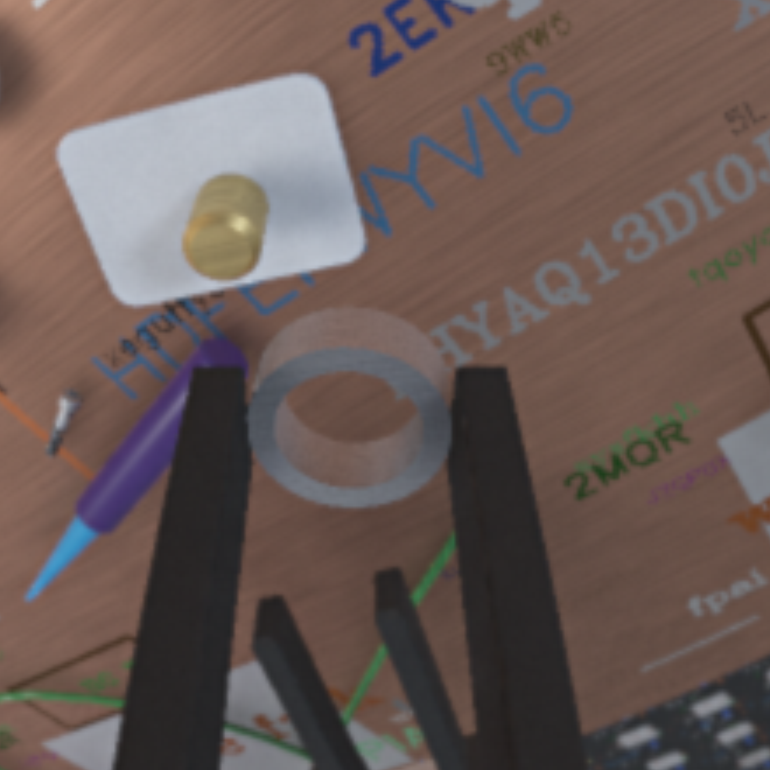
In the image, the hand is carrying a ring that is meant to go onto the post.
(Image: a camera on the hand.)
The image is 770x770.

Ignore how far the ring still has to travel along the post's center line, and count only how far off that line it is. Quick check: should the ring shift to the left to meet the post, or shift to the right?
It should shift to the left.
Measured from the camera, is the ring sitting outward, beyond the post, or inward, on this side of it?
Inward
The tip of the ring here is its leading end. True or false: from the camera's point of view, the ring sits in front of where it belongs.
True
